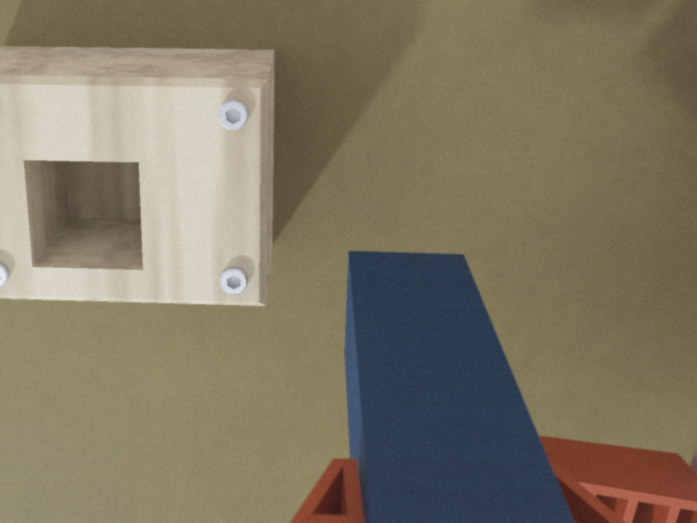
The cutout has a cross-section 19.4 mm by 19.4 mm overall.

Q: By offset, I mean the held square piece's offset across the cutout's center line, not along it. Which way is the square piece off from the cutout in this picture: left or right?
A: right
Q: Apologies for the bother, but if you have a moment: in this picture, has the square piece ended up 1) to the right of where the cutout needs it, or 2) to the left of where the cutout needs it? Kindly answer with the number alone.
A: 1
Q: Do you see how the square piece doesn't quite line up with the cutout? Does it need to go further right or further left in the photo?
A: It needs to go further left.
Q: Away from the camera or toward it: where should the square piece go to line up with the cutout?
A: Toward it
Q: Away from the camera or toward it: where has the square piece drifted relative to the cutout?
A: Away from it
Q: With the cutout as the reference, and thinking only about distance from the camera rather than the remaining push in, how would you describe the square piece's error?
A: Further from the camera than the target
